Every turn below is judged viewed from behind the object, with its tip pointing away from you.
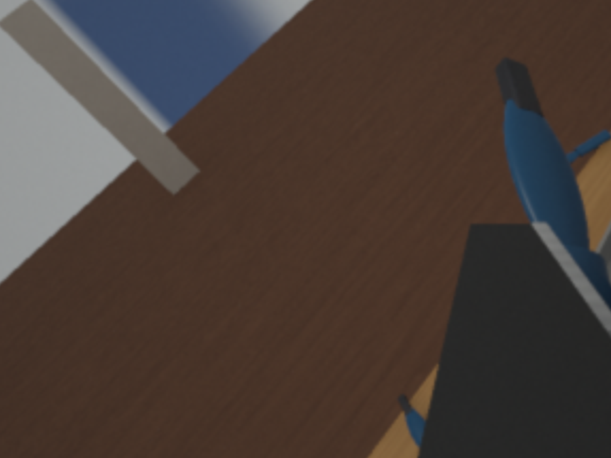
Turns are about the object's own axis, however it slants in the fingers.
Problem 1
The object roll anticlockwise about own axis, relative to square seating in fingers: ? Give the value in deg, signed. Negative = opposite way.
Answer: -22
